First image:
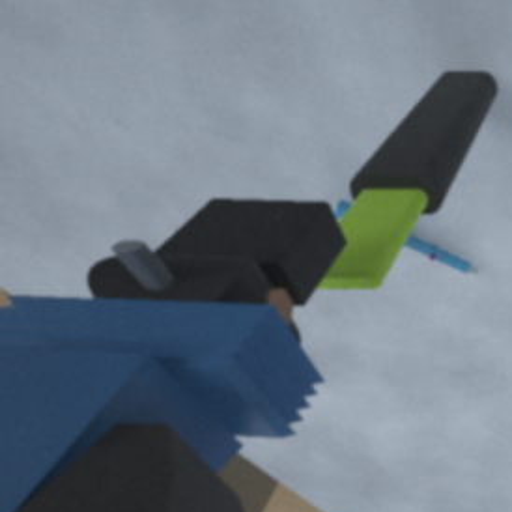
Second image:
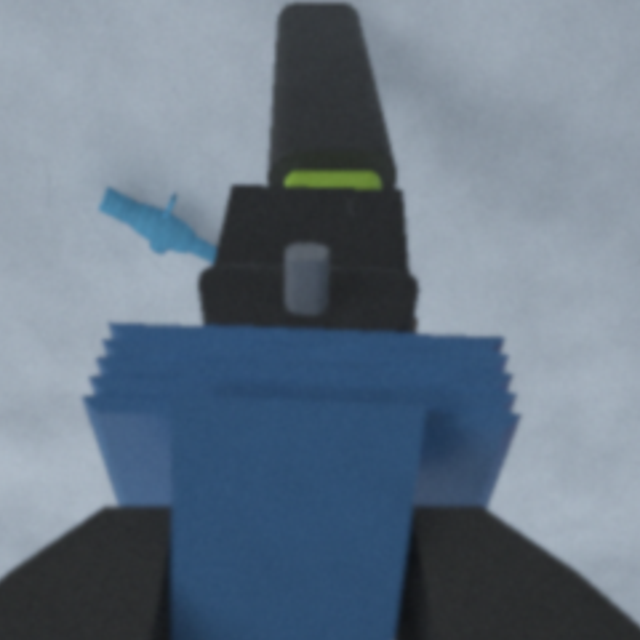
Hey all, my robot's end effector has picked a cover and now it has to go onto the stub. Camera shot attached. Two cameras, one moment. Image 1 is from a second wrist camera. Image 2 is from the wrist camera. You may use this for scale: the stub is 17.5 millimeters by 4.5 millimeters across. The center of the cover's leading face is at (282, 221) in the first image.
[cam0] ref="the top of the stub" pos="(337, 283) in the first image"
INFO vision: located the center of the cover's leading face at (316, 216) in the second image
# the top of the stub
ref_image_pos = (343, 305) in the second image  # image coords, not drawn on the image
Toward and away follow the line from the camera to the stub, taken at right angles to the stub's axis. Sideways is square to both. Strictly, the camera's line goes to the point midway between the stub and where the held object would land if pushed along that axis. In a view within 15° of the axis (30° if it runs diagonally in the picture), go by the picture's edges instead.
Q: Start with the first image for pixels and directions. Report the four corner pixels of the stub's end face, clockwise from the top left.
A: (299, 278), (371, 278), (375, 287), (303, 287)
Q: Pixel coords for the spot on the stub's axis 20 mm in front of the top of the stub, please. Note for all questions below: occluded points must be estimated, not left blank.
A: (295, 345)
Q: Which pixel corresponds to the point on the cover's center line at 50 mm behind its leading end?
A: (83, 449)
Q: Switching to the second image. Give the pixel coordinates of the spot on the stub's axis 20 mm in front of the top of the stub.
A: (351, 395)
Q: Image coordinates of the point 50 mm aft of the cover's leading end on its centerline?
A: (292, 543)
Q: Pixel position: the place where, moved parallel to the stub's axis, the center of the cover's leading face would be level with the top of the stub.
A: (315, 212)
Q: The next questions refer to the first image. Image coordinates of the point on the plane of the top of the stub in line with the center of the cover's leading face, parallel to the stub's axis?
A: (284, 218)
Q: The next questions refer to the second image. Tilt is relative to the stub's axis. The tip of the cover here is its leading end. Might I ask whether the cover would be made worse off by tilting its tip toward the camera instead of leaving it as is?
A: Yes
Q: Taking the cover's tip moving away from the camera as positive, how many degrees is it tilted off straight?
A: -4°
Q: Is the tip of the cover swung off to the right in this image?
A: Yes.
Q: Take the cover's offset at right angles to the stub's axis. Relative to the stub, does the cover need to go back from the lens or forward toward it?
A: Back from the lens, 14.6 mm.
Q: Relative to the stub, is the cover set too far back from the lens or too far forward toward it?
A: Too far forward toward the lens, 14.6 mm.
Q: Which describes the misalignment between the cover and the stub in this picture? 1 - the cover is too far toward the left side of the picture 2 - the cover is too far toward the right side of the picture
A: 1
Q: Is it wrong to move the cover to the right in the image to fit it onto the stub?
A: No
